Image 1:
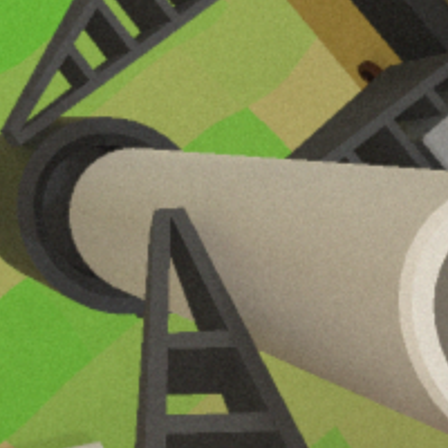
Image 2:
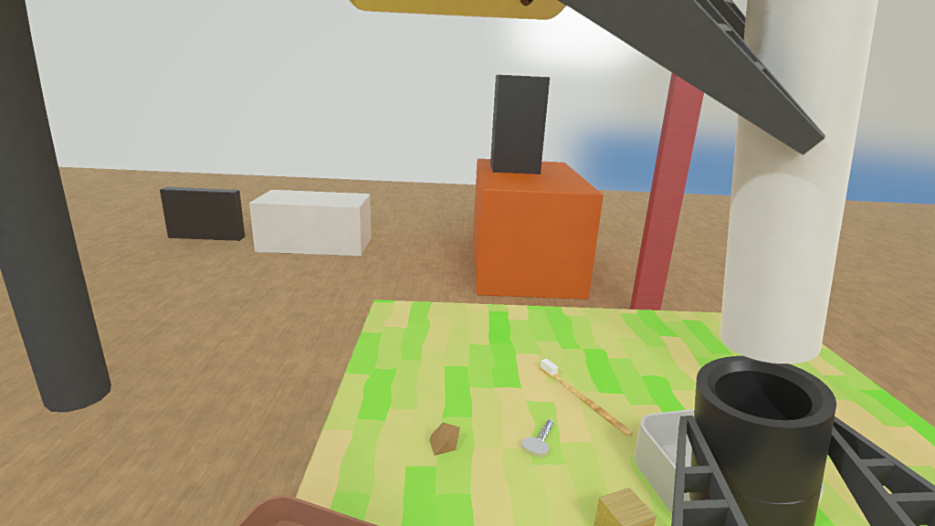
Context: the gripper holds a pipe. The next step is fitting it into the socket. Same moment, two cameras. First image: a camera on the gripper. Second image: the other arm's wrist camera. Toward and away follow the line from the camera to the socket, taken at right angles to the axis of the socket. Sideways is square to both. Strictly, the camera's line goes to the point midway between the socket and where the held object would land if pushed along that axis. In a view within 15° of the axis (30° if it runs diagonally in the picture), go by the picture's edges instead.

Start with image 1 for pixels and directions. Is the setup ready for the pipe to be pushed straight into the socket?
Yes. It's lined up and straight, so slide it straight in.
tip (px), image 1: [142, 220]
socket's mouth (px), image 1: [114, 213]
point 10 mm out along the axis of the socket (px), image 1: [135, 219]
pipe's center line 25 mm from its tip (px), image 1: [210, 237]
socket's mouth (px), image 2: [762, 387]
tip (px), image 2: [768, 340]
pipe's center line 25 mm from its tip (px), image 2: [780, 235]
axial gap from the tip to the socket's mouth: 13 mm
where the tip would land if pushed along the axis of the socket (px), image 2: [762, 387]
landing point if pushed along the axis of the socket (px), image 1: [114, 213]
